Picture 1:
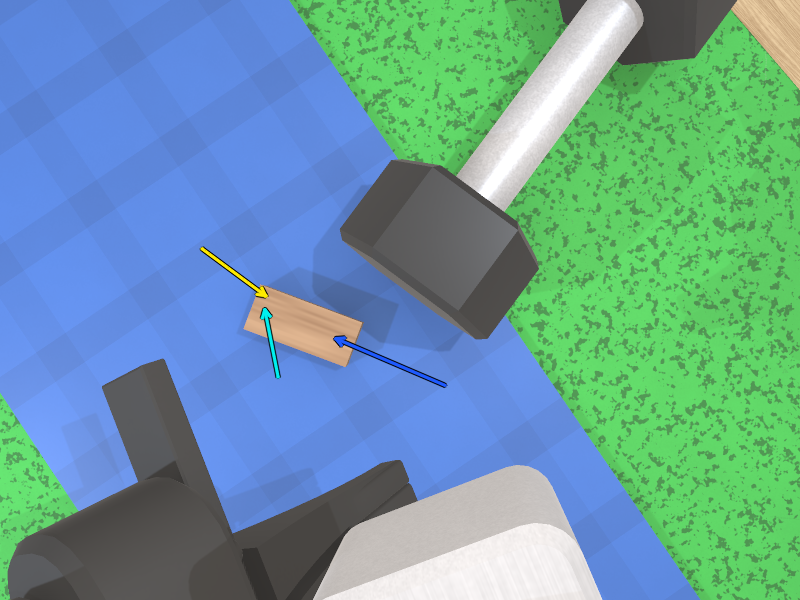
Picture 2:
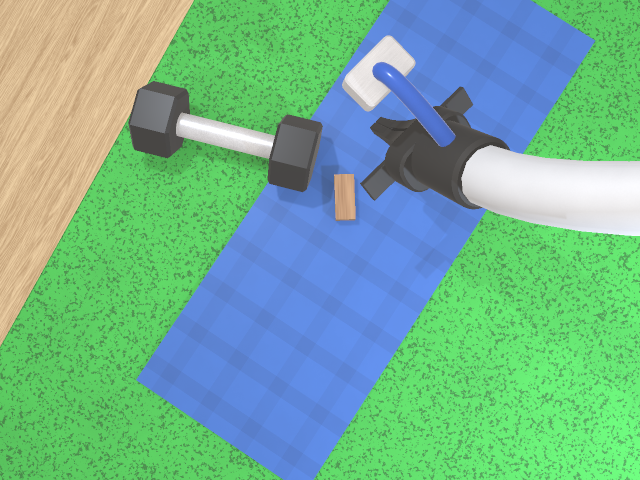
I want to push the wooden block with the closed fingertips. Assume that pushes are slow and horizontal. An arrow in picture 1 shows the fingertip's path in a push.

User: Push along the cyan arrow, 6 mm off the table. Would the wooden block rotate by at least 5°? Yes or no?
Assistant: Yes
